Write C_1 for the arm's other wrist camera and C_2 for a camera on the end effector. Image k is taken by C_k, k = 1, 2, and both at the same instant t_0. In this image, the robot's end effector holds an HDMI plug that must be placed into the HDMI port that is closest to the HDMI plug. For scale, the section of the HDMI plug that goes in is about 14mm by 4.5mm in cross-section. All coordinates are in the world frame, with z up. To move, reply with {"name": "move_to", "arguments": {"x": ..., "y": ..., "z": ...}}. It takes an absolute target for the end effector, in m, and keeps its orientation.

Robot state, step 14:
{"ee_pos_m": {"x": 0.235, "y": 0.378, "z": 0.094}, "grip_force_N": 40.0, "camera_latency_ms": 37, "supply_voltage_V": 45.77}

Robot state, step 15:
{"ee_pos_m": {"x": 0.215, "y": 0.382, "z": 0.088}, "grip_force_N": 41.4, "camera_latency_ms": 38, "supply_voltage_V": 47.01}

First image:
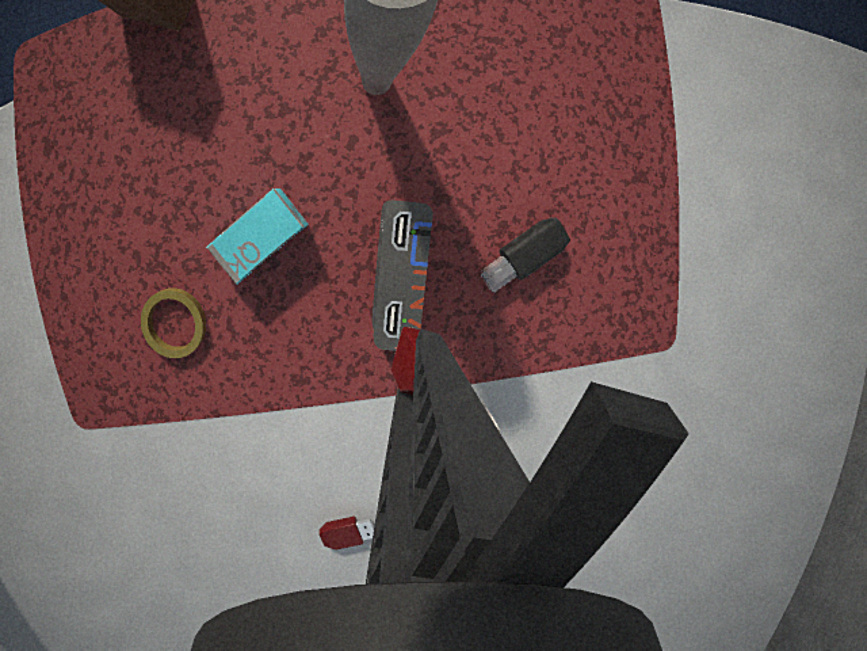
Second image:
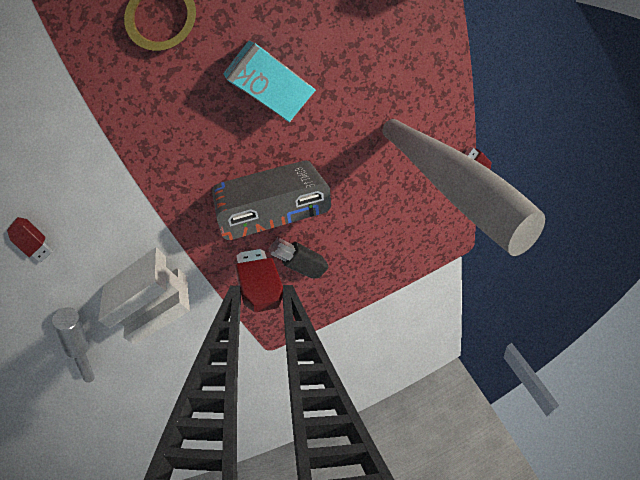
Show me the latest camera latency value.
38 ms
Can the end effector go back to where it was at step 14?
{"name": "move_to", "arguments": {"x": 0.235, "y": 0.378, "z": 0.094}}
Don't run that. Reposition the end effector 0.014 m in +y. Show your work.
Now at {"x": 0.215, "y": 0.382, "z": 0.088}
Move by {"x": 0.000, "y": 0.014, "z": 0.000}
x: 0.215 + 0.000 = 0.215
y: 0.382 + 0.014 = 0.396
z: 0.088 + 0.000 = 0.088
So: {"name": "move_to", "arguments": {"x": 0.215, "y": 0.396, "z": 0.088}}
